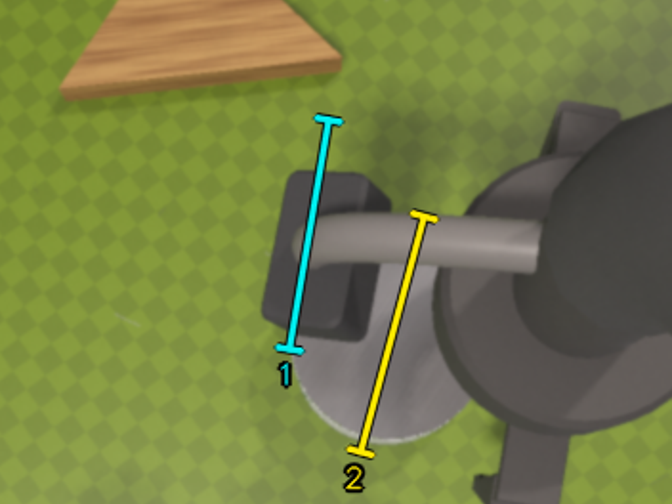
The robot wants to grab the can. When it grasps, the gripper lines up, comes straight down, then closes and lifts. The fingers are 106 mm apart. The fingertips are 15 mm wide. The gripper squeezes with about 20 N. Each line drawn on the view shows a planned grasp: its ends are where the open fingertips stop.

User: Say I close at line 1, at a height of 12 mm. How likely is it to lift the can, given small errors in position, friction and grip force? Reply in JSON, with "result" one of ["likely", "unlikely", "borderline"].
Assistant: {"result": "unlikely"}
